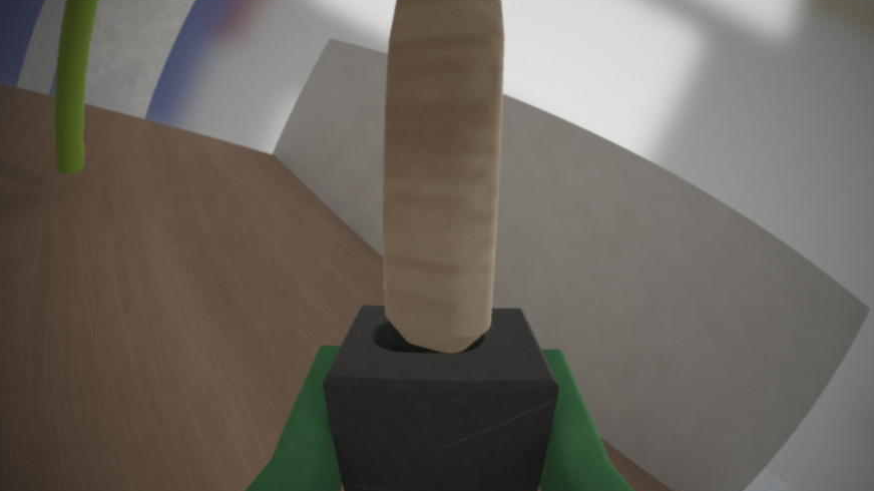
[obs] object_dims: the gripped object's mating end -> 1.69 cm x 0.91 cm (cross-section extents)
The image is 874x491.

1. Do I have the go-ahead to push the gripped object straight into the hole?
No. Turn the gripped object 27° counterclockwise, as seen from its rear end. Shift the gripped object 14.3 mm away from the camera. Then slide it straight in.
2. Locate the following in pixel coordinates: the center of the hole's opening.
(427, 334)
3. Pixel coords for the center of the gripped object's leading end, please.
(436, 341)
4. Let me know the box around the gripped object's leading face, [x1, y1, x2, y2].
[405, 330, 467, 353]
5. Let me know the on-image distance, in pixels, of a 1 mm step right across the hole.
5.1
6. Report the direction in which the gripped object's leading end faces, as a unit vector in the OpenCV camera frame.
[-0.04, 0.97, 0.25]
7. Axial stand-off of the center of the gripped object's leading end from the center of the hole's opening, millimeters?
6.1 mm
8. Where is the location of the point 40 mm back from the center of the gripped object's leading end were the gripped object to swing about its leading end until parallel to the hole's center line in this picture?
(442, 71)
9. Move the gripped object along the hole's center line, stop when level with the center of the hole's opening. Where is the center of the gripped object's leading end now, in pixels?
(435, 373)
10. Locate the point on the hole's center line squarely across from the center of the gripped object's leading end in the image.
(427, 306)
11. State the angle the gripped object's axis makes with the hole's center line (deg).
0°
